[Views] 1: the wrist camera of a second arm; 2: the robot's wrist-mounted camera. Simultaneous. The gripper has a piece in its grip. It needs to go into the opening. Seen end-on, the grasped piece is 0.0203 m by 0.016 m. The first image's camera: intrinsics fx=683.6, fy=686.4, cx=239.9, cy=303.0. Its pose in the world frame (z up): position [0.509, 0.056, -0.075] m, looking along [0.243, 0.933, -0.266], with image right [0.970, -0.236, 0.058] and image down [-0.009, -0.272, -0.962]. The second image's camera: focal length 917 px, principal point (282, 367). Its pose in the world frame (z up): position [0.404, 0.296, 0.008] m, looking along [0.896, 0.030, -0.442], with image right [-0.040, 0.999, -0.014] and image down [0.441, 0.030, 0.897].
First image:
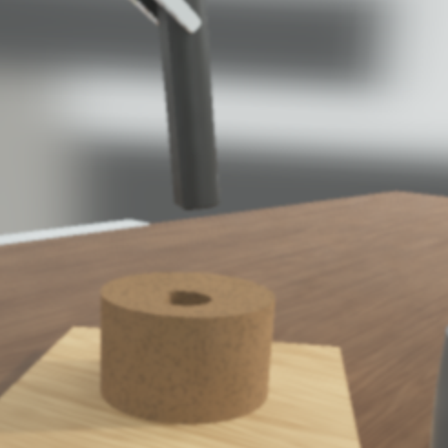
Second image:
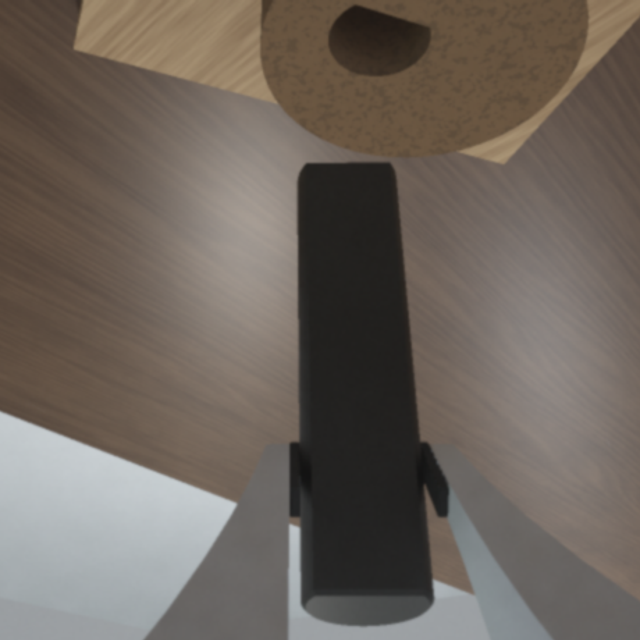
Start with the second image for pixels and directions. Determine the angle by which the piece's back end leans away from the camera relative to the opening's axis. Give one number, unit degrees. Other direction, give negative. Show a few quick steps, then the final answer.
If it were straight, the piece would be seen about 52° from end-on
It's seen about 45° from end-on
Its back end leans 52 - 45 = 7° towards the camera, so its tip points away from the camera
Answer: -7

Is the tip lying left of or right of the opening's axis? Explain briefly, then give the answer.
Tip at (346, 180), opening at (379, 39)
Gap along the axis ≈ 38.5 mm
Pushed straight in, it lands at (343, 41)
Its miss has a component of 35.9 px left
Scale that way ≈ 4.51 px/mm
Offset = 35.9 / 4.51 = 8.0 mm
Answer: left

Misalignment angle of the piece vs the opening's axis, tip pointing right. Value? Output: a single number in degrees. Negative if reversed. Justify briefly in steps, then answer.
Tip at (346, 180)
50 mm back along its center line: (356, 388)
If it were straight, that would be at (351, 403)
The difference has a component of 6.5 px right
At about 5.64 px/mm, that's 6.5 / 5.64 = 1.2 mm
Its back end leans asin(1.2 / 50) = 1° that way, so its tip points left
Answer: -1

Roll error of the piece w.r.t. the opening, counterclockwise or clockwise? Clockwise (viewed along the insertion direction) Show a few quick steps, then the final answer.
Across its tip, its midline runs from (300, 180) to (392, 180)
Matched to the opening, that would run from (303, 169) to (388, 191)
So it's rolled about 21° counterclockwise
Answer: counterclockwise
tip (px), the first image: (193, 205)
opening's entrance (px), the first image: (183, 298)
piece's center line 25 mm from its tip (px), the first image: (188, 138)
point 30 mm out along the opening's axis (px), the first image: (186, 224)
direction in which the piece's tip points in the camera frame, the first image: [0.06, 0.96, 0.29]
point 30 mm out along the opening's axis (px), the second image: (384, 145)
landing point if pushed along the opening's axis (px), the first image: (189, 303)

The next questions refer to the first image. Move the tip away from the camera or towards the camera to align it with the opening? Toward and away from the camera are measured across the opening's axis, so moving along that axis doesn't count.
away

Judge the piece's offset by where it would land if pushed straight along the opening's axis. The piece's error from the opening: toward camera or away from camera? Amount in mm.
Toward camera, 7.6 mm.
